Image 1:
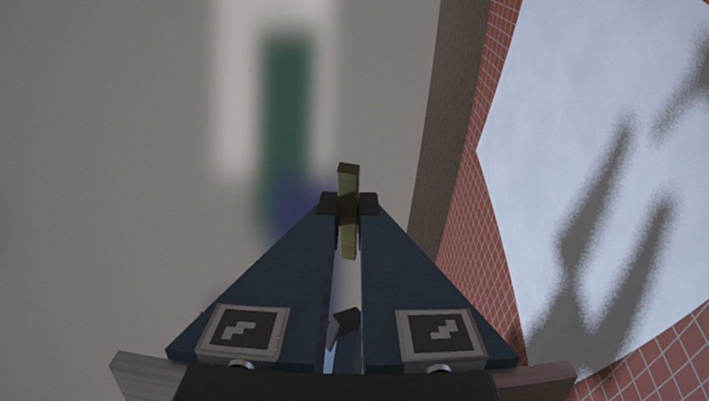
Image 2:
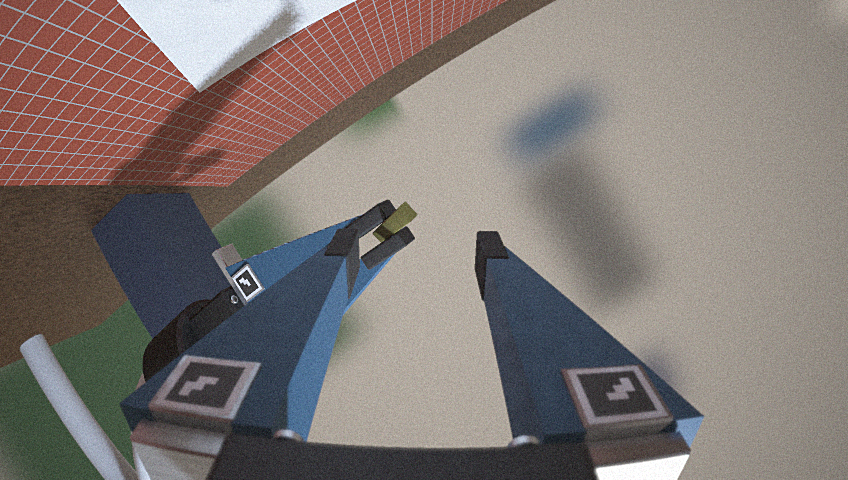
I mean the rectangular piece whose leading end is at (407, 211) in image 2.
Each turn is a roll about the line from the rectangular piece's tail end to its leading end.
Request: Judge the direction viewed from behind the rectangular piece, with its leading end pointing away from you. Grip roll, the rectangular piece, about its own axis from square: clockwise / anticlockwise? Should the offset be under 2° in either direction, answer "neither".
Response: clockwise
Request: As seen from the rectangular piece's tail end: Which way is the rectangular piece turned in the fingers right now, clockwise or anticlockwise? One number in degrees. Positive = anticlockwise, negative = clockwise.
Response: -10
